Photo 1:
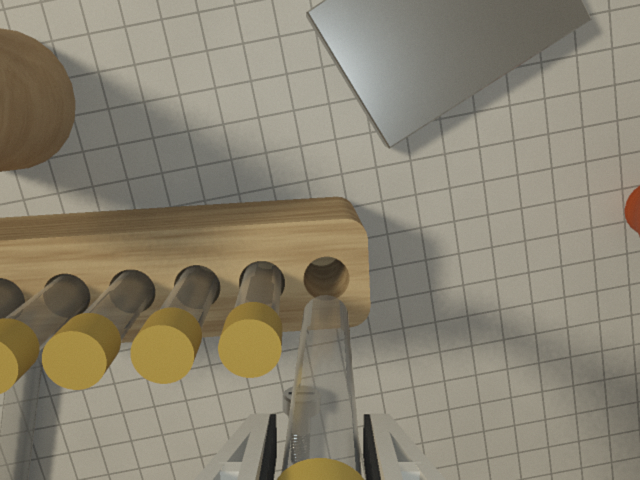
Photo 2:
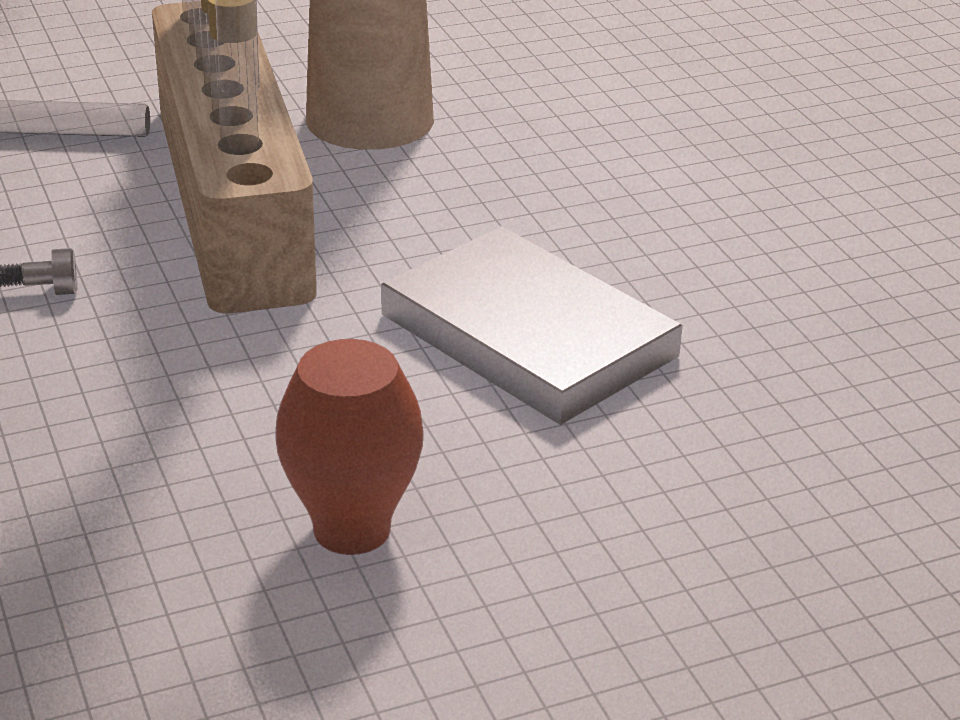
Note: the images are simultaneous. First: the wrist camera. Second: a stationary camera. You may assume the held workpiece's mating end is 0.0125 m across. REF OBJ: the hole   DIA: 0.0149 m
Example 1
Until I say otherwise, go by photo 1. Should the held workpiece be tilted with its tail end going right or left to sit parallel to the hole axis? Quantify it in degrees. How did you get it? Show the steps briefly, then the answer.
Tip at (325, 315)
50 mm back along its center line: (323, 401)
If it were straight, that would be at (337, 405)
The difference has a component of 13.2 px left
At about 5.12 px/mm, that's 13.2 / 5.12 = 2.6 mm
Its tail end leans asin(2.6 / 50) = 3° that way, so its tip points right
Answer: 3° right
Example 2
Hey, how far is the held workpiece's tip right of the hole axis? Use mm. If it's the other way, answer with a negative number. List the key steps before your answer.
Tip at (325, 315), hole at (326, 278)
Gap along the axis ≈ 29.8 mm
Pushed straight in, it lands at (321, 283)
Its miss has a component of 5.6 px left
Scale that way ≈ 3.1 px/mm
Offset = 5.6 / 3.1 = 1.8 mm
Answer: -1.8
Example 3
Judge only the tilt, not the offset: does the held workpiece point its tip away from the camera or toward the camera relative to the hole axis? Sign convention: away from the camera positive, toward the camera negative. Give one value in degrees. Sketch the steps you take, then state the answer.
Tip at (325, 315)
50 mm back along its center line: (323, 401)
If it were straight, that would be at (337, 405)
The difference has a component of 6.5 px toward the camera
At about 4.66 px/mm, that's 6.5 / 4.66 = 1.4 mm
Its tail end leans asin(1.4 / 50) = 2° that way, so its tip points away from the camera
Answer: 2
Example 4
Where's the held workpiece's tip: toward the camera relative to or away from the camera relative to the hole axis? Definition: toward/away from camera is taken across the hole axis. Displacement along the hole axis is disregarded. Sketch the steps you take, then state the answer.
Photo 1: tip at (325, 315), hole at (326, 278)
Photo 2: tip at (239, 88), hole at (249, 174)
Let g be the gap along the axis, d the offset away from photo 1's camera, and s the offset to the right in photo 1
s ≈ -1.8 mm
In photo 1 it looks 10.0 mm out along the axis: 0.3 g + 0.95 d + 0.01 s = 10.0
In photo 2 it looks 26.8 mm out along the axis: 0.88 g - 0.1 d - 0.47 s = 26.8
Solving: g = 29.6 mm, d = 1.2 mm
Answer: away
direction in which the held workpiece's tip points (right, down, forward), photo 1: [0.02, -0.21, 0.98]
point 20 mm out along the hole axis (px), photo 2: (246, 118)
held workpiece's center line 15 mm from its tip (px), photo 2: (237, 43)
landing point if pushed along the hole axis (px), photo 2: (244, 172)
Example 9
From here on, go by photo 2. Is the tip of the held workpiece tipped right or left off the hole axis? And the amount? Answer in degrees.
1° left
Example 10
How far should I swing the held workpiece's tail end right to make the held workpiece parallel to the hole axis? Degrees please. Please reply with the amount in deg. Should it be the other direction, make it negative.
-1
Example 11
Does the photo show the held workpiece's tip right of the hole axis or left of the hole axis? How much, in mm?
1.6 mm left
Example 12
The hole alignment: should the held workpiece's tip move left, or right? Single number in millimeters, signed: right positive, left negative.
1.6
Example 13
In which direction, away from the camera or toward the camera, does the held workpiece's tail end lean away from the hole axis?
away
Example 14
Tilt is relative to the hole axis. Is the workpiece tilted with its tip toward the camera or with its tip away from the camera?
It's tilted 3° with its tip toward the camera.
